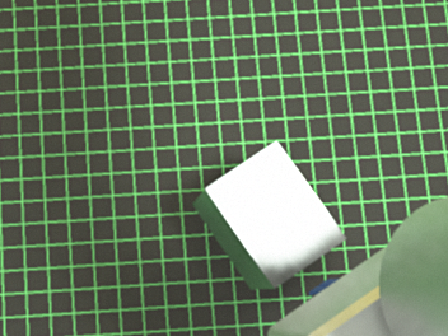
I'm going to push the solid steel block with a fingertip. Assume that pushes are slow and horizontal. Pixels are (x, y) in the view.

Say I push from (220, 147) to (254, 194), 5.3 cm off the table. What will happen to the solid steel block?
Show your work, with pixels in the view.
In the view, it goes mostly down.
The center of mass is at (262, 220). Projected to the push's height, it's at (269, 216).
The push's line passes through the center of mass.
Pushing down, through the center of mass, slides it with almost no turn.
Answer: It slides along with almost no turn.
